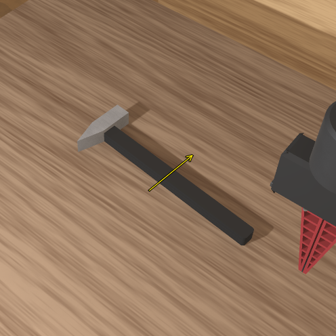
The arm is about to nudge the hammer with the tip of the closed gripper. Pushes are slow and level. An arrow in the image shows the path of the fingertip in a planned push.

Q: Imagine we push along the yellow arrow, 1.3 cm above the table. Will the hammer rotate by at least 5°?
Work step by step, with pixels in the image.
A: The push goes from [149, 190] to [192, 155].
In the image, it goes mostly right.
The center of mass is at [115, 134].
The push's line passes below the center of mass.
Pushing right, below the center of mass, turns it counterclockwise.
Answer: Yes.
